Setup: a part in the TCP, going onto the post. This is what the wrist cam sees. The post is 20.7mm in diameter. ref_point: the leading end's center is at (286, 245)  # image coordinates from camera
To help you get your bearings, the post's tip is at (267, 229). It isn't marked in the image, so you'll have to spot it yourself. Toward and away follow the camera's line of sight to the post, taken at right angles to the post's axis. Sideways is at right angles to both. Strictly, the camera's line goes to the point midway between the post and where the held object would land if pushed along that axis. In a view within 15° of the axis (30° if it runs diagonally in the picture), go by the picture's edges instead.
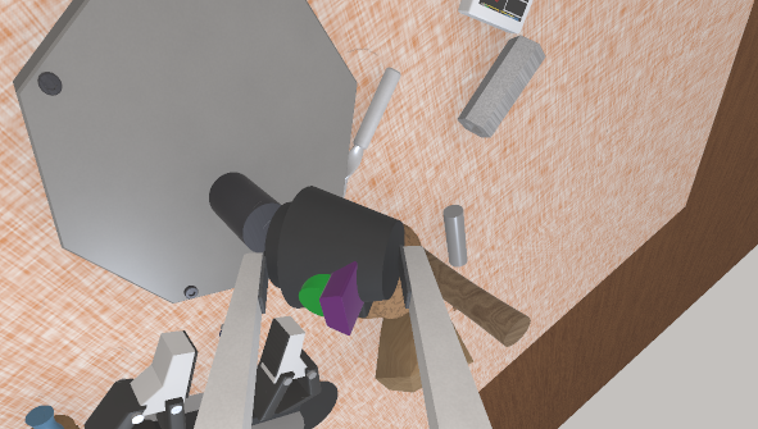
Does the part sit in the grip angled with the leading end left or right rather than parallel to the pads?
Left
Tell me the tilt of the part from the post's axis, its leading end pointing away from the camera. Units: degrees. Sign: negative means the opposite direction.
-17
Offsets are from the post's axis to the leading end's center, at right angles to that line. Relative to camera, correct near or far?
Near
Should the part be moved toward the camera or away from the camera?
toward the camera
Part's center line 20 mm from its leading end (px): (335, 252)
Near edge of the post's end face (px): (250, 213)
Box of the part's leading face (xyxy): [264, 201, 305, 287]
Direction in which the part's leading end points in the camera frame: [-0.90, -0.18, 0.40]
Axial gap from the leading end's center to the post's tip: 9.1 mm
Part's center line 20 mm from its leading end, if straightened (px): (314, 271)
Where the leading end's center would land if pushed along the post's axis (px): (275, 235)
